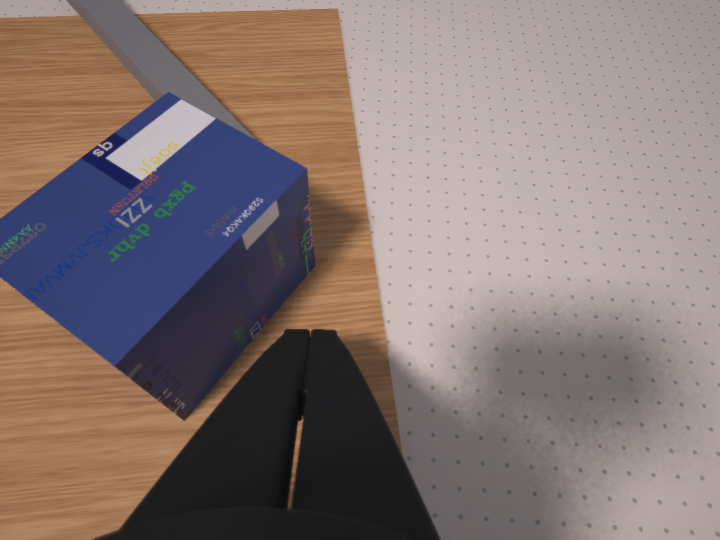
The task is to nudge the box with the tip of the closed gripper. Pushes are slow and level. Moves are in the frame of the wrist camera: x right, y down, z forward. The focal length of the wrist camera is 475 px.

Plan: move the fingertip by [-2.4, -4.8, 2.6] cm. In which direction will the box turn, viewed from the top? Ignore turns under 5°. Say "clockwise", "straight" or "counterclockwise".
counterclockwise

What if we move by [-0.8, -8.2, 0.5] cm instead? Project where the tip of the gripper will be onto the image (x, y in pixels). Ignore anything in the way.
[289, 91]

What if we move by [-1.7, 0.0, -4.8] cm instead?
[208, 376]
